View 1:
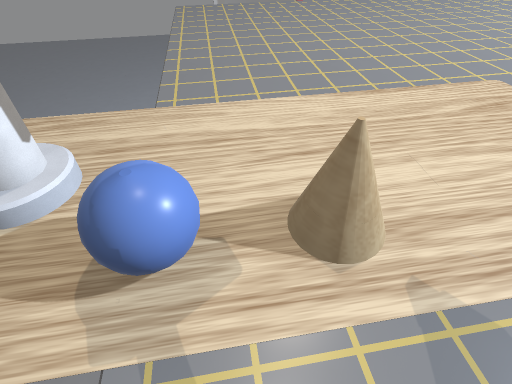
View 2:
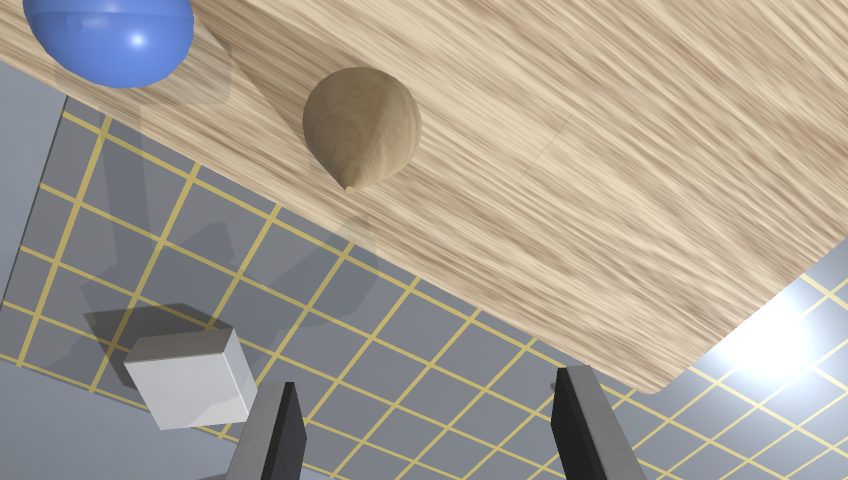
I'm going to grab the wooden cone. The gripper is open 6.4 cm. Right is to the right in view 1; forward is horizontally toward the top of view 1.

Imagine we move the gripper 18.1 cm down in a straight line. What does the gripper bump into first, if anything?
The wooden cone
